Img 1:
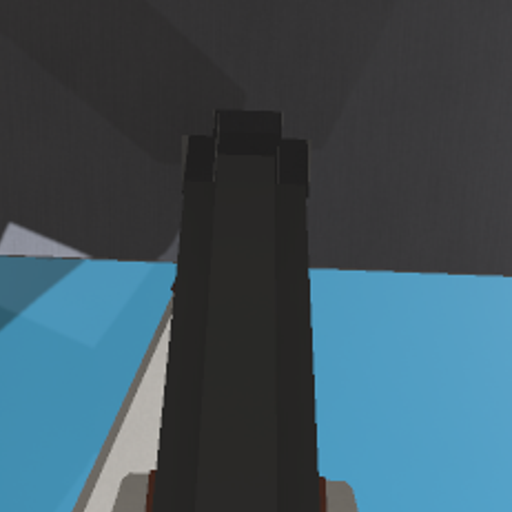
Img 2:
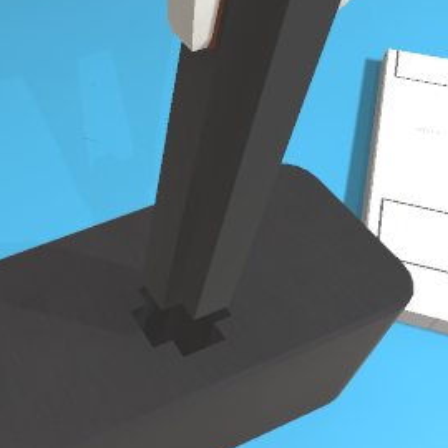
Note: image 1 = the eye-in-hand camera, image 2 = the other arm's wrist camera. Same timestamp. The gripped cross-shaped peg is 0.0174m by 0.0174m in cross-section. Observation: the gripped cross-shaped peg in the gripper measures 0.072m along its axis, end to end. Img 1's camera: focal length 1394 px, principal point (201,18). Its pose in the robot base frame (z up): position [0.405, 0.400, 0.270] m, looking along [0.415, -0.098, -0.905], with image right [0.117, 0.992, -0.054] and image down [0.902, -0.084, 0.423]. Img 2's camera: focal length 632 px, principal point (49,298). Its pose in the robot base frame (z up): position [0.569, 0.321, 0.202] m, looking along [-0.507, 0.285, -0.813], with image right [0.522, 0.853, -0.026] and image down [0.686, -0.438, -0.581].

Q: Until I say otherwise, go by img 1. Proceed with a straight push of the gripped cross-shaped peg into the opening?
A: Yes. It's lined up and straight, so guide it straight in.

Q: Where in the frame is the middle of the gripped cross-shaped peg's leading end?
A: (244,203)

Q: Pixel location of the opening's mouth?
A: (246,166)

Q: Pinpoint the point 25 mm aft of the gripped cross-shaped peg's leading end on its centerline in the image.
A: (241,307)

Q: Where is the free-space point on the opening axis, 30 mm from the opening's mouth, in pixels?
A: (240,282)

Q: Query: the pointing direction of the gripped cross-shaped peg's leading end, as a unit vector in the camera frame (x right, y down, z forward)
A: [0.04, -0.42, 0.91]

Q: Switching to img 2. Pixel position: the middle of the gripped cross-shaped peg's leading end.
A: (187,283)

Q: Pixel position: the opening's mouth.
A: (180,313)

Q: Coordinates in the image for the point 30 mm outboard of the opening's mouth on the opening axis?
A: (204,221)

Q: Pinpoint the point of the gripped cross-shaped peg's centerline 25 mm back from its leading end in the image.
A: (210,197)

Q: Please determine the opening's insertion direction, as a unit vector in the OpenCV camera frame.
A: [0.03, 0.58, 0.81]

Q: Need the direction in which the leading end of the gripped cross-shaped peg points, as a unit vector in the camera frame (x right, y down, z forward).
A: [0.02, 0.59, 0.81]

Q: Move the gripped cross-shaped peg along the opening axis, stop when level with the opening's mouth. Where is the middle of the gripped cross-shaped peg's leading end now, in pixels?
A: (180,312)

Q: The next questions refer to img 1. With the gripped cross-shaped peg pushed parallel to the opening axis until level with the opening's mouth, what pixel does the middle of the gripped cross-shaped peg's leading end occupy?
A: (246,165)
